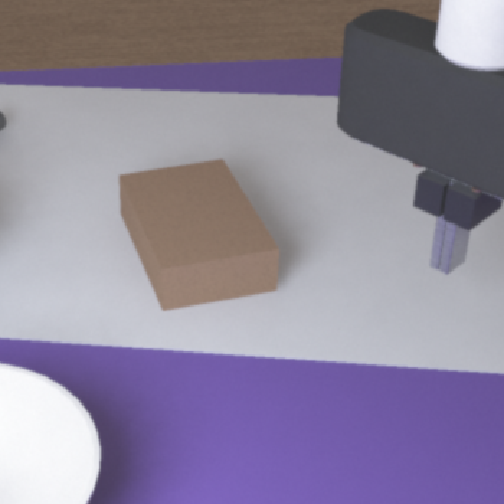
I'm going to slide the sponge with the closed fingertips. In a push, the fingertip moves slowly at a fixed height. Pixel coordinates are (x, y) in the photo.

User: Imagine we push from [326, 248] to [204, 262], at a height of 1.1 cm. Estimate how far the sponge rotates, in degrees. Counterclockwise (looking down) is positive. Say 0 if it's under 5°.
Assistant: -31

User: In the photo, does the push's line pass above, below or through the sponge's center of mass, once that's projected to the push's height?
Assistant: Below it

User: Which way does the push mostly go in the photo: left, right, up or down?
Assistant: left
